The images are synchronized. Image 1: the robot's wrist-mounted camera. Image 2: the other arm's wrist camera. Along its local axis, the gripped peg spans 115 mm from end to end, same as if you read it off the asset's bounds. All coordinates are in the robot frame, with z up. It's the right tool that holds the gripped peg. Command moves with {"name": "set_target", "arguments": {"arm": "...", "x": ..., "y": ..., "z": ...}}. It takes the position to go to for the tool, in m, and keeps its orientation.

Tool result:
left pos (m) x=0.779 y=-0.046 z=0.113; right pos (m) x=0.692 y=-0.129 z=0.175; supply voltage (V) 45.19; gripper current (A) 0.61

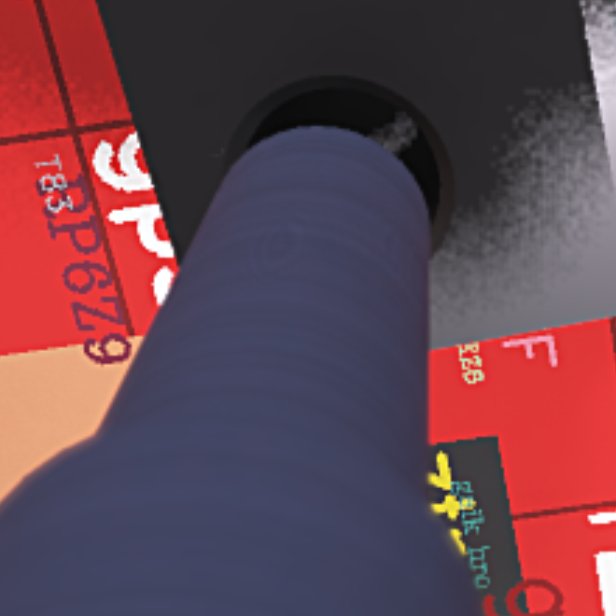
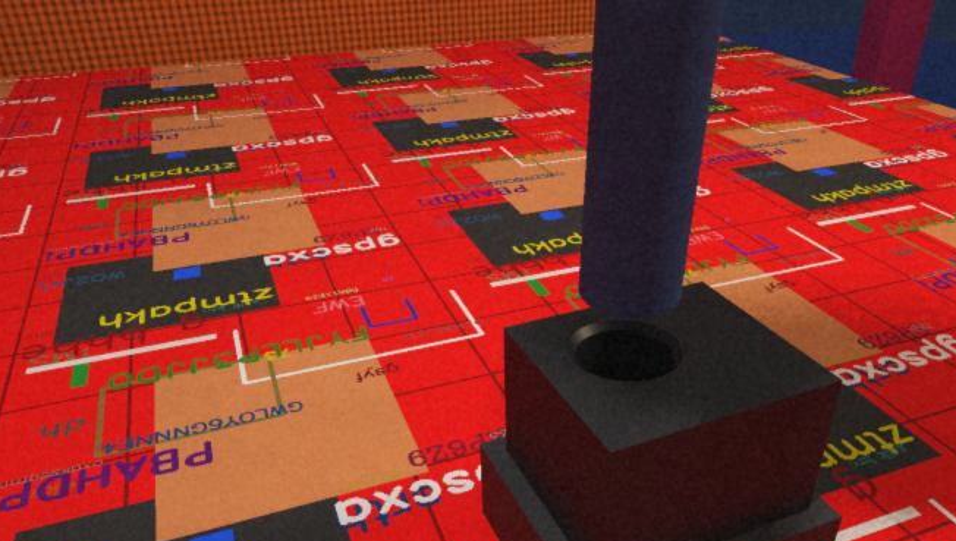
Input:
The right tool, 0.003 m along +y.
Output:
{"name": "set_target", "arguments": {"arm": "right", "x": 0.692, "y": -0.126, "z": 0.175}}
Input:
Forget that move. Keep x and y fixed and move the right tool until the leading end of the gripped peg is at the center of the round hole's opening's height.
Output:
{"name": "set_target", "arguments": {"arm": "right", "x": 0.692, "y": -0.129, "z": 0.159}}
